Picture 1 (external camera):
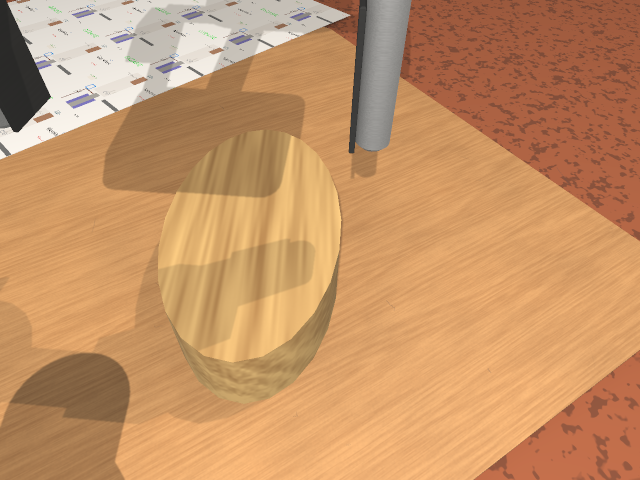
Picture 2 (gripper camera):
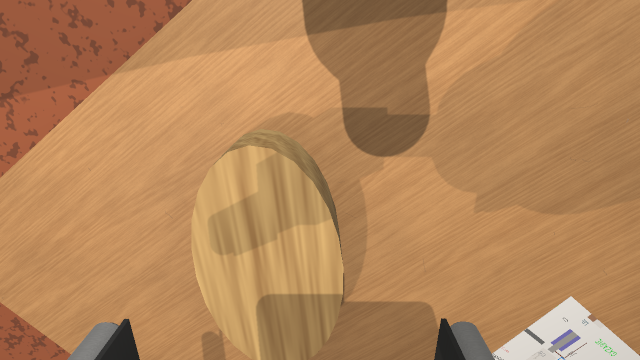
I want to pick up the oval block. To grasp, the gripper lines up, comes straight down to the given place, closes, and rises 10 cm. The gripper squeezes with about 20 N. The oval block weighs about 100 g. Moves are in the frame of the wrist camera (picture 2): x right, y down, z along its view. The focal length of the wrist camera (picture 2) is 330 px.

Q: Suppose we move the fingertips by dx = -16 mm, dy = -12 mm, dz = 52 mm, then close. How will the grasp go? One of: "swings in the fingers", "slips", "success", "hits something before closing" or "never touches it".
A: success

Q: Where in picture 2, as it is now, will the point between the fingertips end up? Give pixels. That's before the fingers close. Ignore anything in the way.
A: (263, 260)

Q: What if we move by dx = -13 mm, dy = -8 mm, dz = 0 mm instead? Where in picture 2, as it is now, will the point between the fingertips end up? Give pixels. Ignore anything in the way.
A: (243, 315)

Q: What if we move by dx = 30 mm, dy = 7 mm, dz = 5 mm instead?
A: (384, 357)

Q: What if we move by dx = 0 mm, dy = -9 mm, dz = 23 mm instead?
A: (292, 287)

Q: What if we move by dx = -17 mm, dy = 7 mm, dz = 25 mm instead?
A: (247, 329)

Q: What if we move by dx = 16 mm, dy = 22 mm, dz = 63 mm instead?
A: (331, 324)
